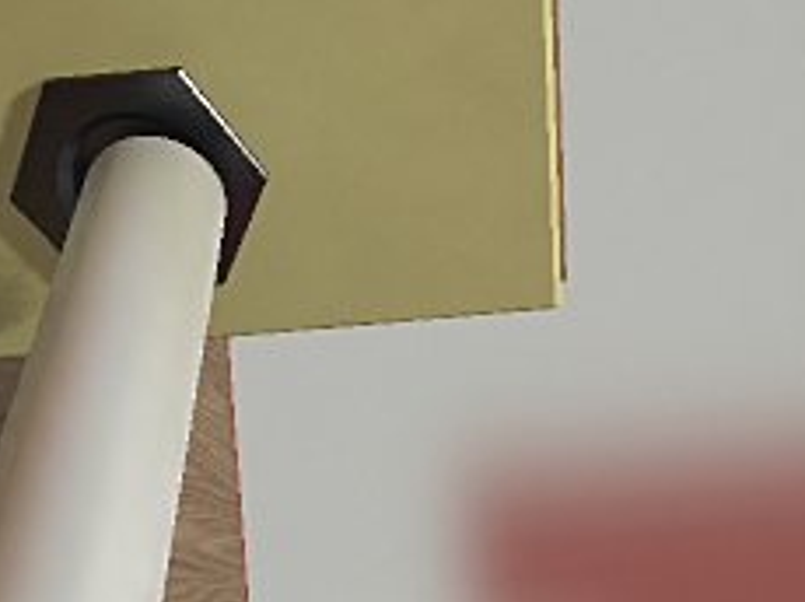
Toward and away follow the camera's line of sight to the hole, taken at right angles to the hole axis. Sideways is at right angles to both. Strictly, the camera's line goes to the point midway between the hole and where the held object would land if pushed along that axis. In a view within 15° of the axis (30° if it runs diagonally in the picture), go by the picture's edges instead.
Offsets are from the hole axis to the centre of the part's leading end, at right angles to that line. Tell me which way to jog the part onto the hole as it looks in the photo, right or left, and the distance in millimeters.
Left, 3.3 millimeters

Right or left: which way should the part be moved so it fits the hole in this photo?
left

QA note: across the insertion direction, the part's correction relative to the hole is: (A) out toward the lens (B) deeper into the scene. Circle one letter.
B

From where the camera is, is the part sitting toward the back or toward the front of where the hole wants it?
front

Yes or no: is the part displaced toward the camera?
Yes

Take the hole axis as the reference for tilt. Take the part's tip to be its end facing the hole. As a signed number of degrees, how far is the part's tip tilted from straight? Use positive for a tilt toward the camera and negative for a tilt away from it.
+3.9°

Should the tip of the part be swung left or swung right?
It should be swung right.

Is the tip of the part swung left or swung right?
It's swung left.

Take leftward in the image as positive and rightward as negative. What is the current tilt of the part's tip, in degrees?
2.0°
